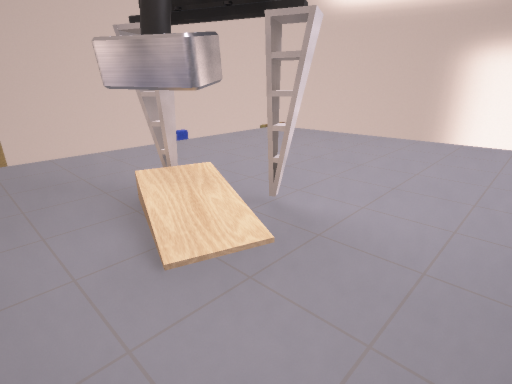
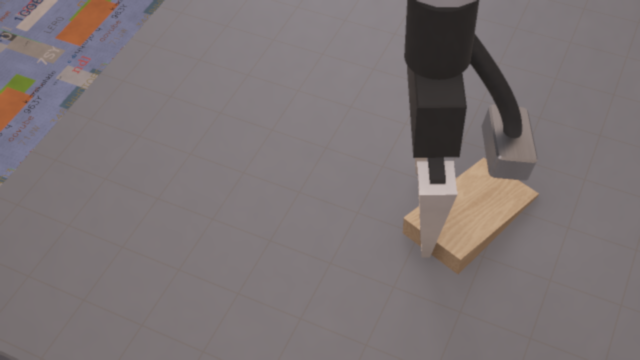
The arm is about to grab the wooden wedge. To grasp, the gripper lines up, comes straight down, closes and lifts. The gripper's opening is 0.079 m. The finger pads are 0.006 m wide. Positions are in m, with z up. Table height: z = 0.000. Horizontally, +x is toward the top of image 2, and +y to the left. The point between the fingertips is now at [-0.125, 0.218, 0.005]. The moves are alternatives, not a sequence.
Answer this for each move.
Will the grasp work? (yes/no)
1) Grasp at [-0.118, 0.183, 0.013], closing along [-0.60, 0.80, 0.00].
no
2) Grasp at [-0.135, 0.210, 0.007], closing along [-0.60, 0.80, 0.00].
no
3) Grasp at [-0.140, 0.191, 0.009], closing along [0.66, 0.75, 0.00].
yes
